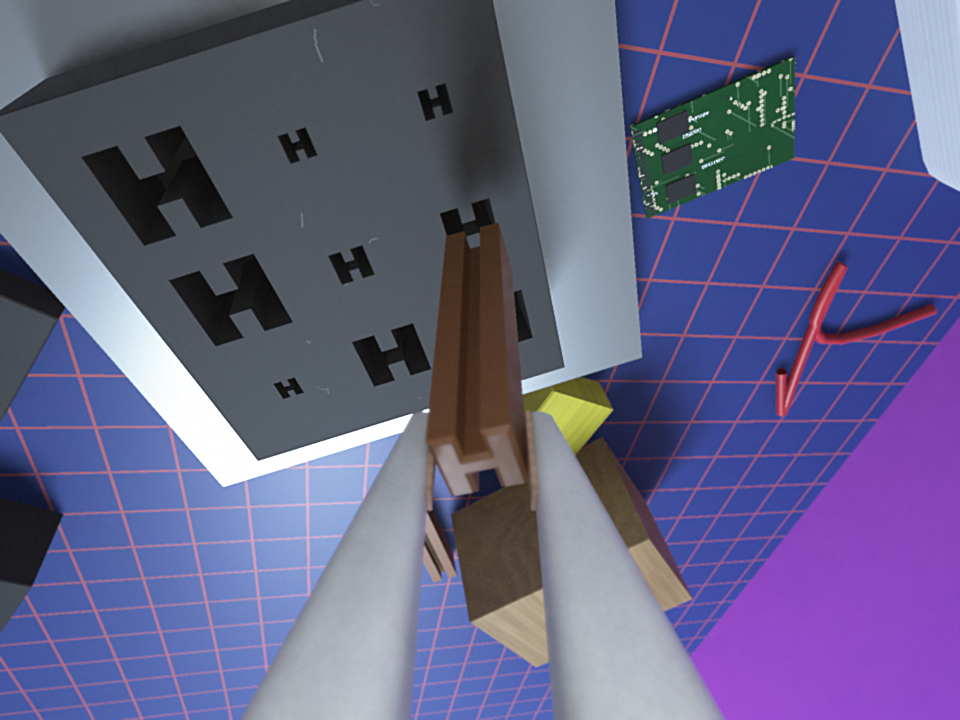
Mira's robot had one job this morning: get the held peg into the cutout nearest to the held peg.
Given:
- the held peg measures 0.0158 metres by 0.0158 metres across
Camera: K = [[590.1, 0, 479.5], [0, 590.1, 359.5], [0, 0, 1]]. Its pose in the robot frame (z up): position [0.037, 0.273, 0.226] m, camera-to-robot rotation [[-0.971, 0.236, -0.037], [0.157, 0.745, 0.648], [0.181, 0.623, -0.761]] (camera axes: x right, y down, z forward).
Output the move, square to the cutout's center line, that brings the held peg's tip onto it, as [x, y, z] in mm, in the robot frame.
[0.0, 0.0, 0.0]
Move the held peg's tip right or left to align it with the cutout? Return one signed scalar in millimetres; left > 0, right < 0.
0.0
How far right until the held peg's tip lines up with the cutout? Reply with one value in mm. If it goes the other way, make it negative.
0.0
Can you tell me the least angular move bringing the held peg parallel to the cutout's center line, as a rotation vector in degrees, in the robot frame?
[-3, -10, 0]
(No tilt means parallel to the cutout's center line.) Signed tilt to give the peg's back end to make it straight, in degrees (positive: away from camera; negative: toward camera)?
+5°
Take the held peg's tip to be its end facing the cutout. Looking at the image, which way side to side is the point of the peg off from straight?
Right
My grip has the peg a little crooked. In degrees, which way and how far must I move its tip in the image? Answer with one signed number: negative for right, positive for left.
9°
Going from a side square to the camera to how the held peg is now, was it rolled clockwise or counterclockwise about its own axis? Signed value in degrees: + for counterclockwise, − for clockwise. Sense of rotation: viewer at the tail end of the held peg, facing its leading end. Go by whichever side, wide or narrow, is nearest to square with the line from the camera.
16
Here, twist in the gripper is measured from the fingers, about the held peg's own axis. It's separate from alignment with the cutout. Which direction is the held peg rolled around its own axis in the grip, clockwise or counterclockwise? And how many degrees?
16° counterclockwise
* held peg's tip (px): (479, 251)
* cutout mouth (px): (470, 228)
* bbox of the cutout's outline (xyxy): [441, 198, 499, 256]
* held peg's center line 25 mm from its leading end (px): (479, 296)
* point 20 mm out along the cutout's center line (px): (482, 259)
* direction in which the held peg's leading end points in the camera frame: [0.00, -0.61, 0.79]
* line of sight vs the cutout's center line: 28°
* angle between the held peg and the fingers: 0°
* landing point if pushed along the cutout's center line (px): (470, 228)
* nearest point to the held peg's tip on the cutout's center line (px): (479, 251)
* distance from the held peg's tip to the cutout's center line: 0.0 mm
